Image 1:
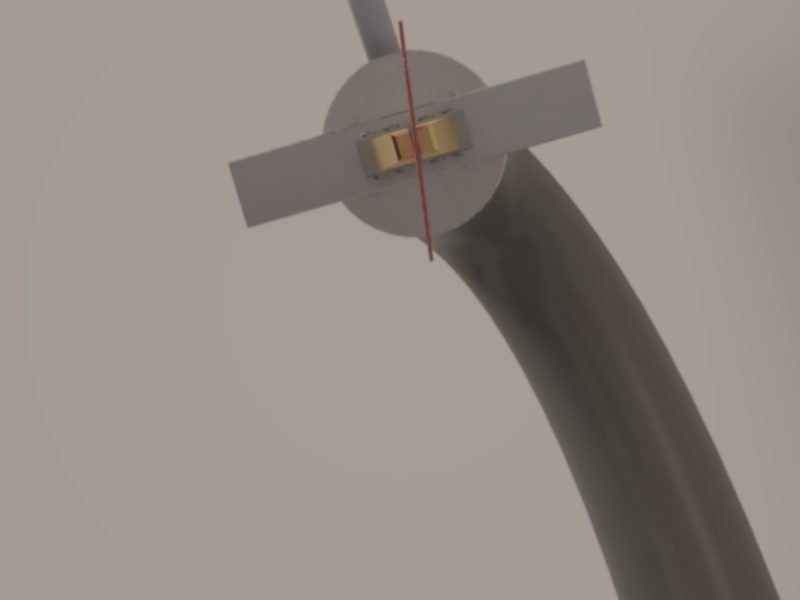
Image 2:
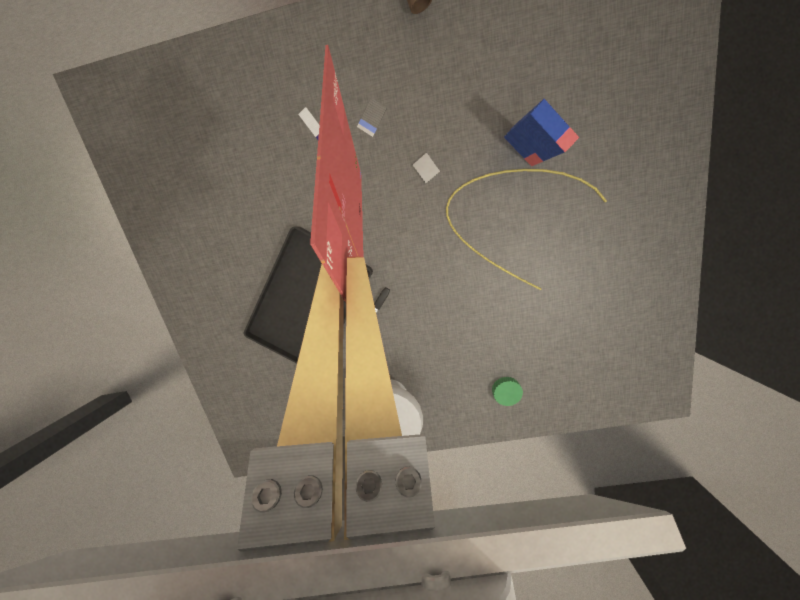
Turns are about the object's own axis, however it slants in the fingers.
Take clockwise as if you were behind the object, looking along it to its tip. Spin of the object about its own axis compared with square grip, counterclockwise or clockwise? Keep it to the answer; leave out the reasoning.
Counterclockwise
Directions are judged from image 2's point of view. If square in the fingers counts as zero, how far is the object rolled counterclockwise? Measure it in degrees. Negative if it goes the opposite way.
+8.3
